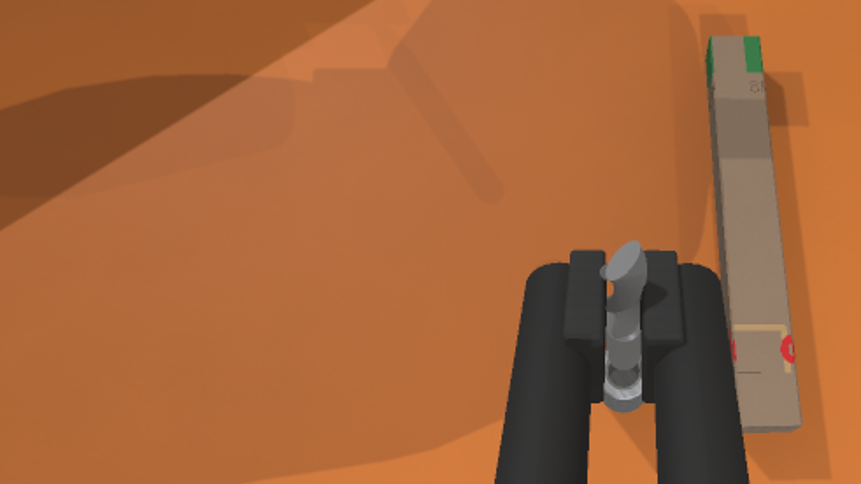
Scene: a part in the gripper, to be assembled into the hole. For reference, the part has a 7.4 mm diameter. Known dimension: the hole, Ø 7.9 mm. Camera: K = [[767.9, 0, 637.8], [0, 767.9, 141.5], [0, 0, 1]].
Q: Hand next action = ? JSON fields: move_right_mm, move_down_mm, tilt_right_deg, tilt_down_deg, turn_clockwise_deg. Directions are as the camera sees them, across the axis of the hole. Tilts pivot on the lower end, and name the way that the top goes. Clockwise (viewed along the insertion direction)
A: {"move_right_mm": 0.0, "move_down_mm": 0.0, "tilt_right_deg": 0, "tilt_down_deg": 0, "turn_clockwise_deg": 0}
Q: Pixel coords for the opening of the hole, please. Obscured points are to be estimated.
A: [623, 370]
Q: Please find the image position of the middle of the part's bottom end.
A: [624, 354]
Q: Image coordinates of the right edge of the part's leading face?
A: [637, 354]
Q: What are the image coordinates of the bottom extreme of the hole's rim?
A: [623, 386]
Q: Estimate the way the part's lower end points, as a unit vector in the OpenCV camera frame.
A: [-0.01, 0.46, 0.89]
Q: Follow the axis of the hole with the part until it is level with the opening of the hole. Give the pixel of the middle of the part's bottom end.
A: [623, 370]
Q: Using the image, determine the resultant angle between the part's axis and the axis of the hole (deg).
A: 0
